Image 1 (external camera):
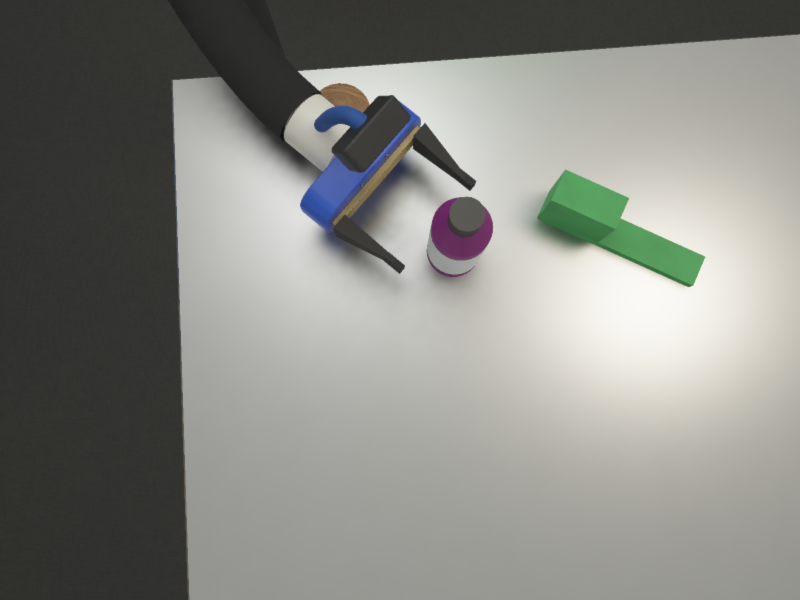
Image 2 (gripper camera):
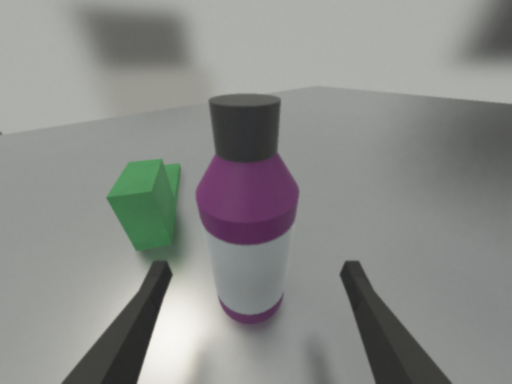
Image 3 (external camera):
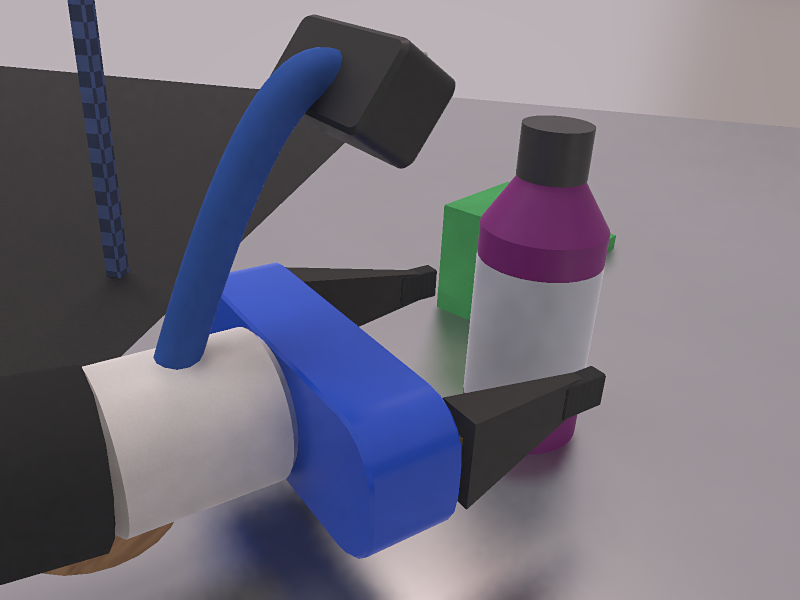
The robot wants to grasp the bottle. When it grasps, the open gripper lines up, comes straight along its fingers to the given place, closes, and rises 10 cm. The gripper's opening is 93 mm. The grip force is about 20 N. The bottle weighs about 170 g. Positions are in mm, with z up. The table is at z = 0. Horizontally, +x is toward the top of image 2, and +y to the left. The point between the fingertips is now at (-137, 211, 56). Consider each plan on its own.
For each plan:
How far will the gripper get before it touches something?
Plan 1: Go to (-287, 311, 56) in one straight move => All the way
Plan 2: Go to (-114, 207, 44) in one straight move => All the way
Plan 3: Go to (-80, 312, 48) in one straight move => About 30 mm
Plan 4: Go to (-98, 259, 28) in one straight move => About 35 mm
